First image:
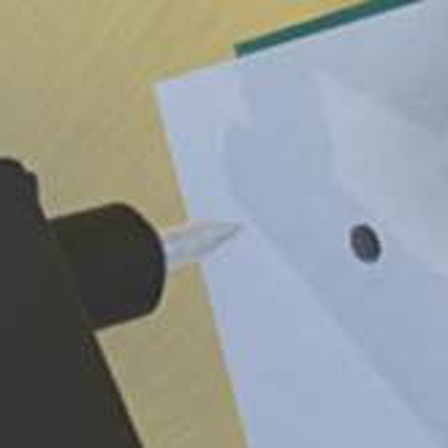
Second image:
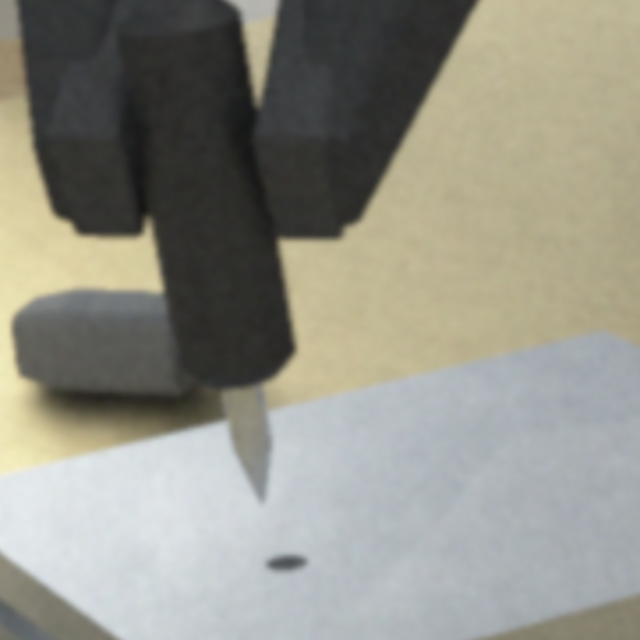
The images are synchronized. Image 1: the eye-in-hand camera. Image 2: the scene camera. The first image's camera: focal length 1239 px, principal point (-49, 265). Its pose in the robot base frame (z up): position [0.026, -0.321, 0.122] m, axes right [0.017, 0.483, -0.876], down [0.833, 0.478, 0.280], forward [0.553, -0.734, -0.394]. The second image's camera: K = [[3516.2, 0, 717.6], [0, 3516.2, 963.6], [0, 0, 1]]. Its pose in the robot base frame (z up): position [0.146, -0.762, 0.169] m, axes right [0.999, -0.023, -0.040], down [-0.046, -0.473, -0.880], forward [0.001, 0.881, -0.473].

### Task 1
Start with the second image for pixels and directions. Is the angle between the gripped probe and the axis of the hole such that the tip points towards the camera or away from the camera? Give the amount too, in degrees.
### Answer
towards, 1°
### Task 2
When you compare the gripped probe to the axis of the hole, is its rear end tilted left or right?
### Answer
left
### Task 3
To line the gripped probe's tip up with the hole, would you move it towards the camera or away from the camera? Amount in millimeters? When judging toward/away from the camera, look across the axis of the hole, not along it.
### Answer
away, 8.4 mm
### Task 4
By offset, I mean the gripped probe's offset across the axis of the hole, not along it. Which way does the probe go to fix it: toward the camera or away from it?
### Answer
Away from the camera, 8.4 mm.
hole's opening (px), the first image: (365, 244)
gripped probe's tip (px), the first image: (242, 227)
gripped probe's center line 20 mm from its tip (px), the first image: (96, 268)
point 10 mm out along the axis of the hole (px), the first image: (296, 269)
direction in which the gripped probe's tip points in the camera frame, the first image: [0.87, -0.23, 0.43]
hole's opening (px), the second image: (286, 563)
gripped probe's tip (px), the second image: (262, 502)
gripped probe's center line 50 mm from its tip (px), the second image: (179, 29)
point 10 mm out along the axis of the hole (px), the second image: (277, 476)
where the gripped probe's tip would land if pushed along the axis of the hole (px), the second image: (272, 593)
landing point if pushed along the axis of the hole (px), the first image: (312, 203)
